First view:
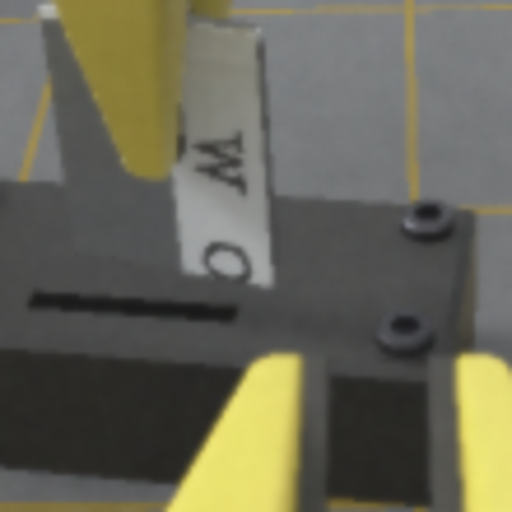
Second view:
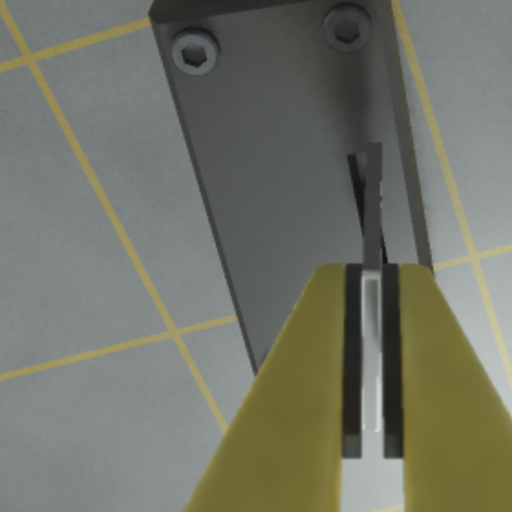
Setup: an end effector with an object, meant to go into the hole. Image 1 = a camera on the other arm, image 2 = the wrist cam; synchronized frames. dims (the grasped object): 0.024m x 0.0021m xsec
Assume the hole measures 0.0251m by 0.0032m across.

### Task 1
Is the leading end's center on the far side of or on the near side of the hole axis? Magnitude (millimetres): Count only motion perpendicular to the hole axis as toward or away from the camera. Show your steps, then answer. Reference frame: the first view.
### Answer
The first view: leading end at (175, 265), hole at (131, 306)
The second view: leading end at (374, 216), hole at (370, 224)
Let g be the gap along the axis, d the offset away from the first view's camera, and s the offset to the right in the first view
s ≈ 5.5 mm
In the first view it looks 3.9 mm out along the axis: 0.78 g + 0.62 d - 0.01 s = 3.9
In the second view it looks 0.5 mm across the axis (right is positive): -0.89 d - 0.46 s = 0.5
Solving: g = 7.8 mm, d = -3.4 mm
Final answer: 3.4 mm to the near side
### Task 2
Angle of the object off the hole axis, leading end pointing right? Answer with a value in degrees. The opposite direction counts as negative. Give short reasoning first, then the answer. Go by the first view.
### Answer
Leading end at (175, 265)
10 mm back along its center line: (167, 191)
If it were straight, that would be at (166, 192)
The difference has a component of 0.3 px right
At about 9.24 px/mm, that's 0.3 / 9.24 = 0.0 mm
Its tail end leans asin(0.0 / 10) = 0° that way
Final answer: 0
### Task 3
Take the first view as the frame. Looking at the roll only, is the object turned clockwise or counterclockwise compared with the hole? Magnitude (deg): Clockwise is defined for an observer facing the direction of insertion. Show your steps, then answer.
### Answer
Across its leading end, its midline runs from (78, 248) to (276, 282)
Matched to the hole, that would run from (72, 258) to (280, 272)
So it's rolled about 9° clockwise
Final answer: 9 degrees clockwise
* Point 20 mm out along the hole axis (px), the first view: (112, 165)
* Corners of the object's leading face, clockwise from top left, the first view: (82, 243), (279, 277), (272, 288), (74, 253)
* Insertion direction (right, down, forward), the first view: [0.02, 0.73, 0.68]
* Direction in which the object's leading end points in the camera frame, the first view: [0.02, 0.74, 0.67]
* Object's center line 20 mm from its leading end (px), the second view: (372, 299)
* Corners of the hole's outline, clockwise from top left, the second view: (346, 155), (367, 152), (393, 289), (373, 291)
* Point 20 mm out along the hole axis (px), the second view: (371, 302)
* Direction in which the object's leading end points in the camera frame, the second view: [0.02, -0.60, 0.80]
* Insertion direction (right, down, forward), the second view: [0.00, -0.59, 0.80]
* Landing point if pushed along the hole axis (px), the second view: (374, 188)
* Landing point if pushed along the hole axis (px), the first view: (181, 319)
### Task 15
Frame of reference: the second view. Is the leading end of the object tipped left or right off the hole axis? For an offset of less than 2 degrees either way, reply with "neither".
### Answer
neither
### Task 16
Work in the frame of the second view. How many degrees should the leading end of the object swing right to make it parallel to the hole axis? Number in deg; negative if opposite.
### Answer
-1
